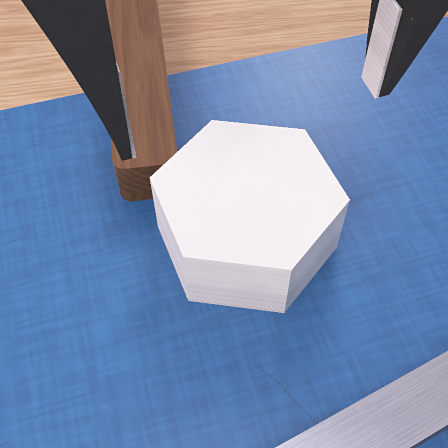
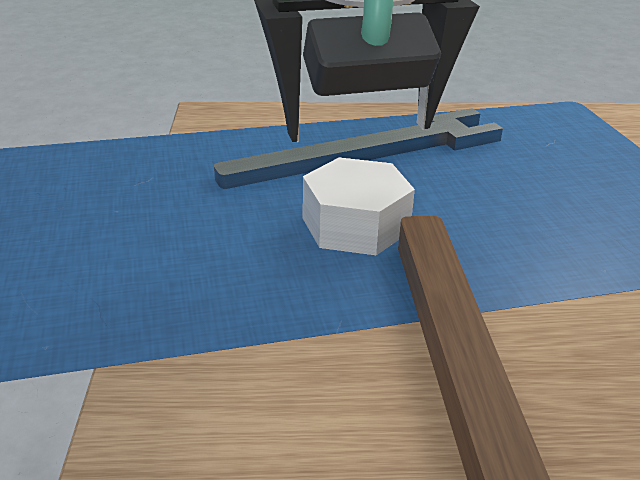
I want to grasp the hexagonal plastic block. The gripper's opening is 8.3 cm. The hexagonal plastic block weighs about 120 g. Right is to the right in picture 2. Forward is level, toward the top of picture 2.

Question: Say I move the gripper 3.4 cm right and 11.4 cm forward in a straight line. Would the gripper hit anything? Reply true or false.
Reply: false
